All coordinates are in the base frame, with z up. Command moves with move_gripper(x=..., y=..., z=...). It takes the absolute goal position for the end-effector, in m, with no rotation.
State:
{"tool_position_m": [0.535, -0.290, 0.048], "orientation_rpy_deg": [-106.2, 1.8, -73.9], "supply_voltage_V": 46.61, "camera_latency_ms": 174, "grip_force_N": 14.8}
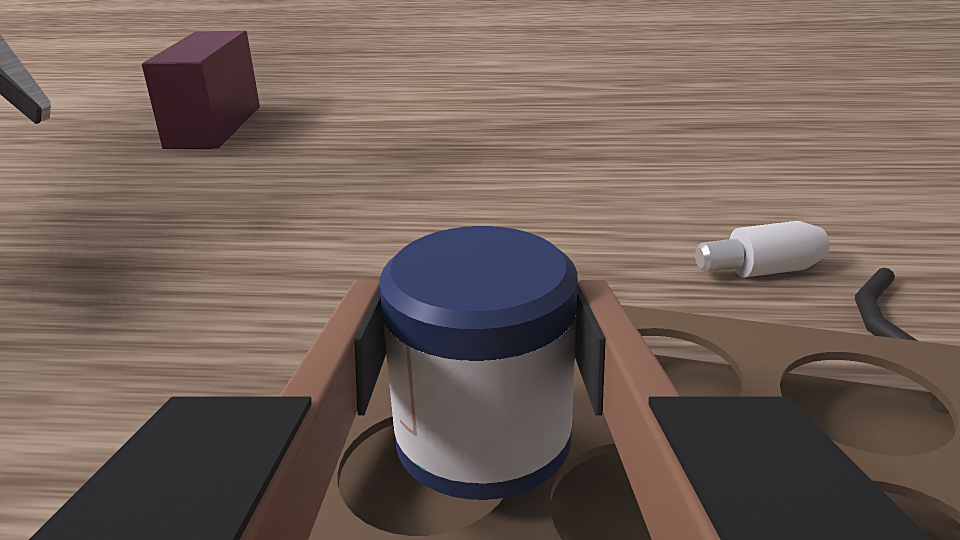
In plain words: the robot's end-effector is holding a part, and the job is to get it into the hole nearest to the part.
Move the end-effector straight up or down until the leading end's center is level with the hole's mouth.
move_gripper(x=0.535, y=-0.290, z=0.042)

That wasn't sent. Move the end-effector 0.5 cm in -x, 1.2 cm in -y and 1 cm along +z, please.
move_gripper(x=0.530, y=-0.302, z=0.058)
